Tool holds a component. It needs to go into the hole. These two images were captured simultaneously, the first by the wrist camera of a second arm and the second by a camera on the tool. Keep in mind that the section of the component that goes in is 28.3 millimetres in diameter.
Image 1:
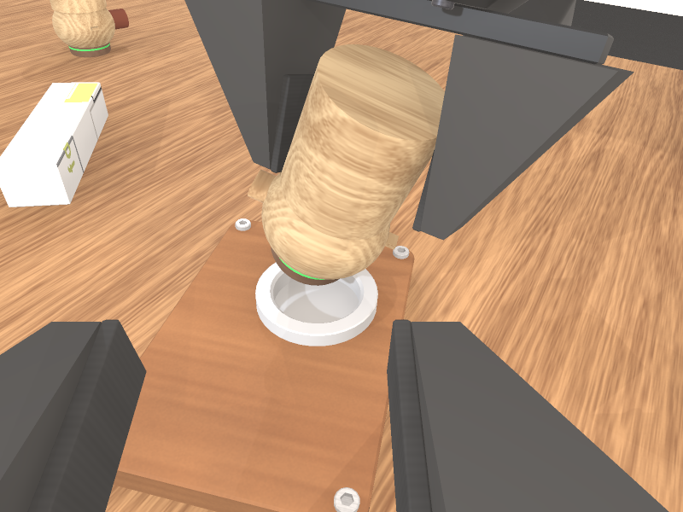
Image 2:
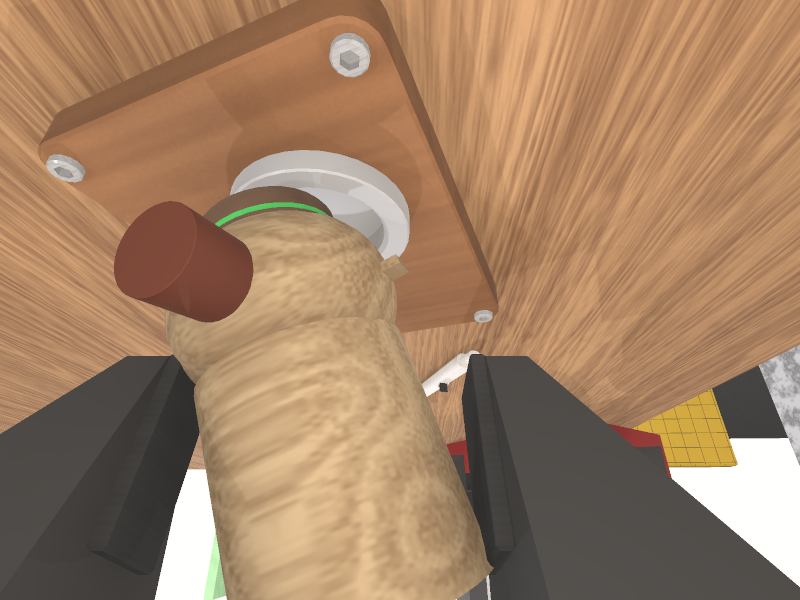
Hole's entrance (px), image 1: [317, 289]
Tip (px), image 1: [310, 252]
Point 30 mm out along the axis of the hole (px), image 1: [318, 215]
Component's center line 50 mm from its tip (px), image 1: [360, 146]
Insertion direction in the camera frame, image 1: [-0.05, 0.77, 0.63]
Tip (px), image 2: [266, 233]
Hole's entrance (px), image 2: [320, 235]
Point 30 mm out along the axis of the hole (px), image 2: [307, 359]
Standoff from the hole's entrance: 5.8 mm
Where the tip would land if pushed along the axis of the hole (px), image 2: [270, 212]
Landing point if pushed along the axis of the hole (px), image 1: [309, 265]
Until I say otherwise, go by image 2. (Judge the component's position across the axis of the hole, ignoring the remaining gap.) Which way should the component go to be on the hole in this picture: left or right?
right
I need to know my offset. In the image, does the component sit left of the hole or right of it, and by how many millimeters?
Left of it, 11.3 mm
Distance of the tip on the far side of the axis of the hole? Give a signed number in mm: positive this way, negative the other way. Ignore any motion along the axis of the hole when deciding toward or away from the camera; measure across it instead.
-5.3
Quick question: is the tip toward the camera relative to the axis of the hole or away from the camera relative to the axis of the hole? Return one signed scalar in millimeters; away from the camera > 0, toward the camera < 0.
-5.3
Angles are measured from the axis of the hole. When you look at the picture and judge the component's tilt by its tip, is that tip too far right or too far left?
The tip is too far left.
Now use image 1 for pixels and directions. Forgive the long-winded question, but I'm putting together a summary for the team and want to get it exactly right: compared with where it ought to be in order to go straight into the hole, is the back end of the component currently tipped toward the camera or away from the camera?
Toward
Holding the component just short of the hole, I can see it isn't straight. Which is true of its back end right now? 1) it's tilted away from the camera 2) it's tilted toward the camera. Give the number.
2
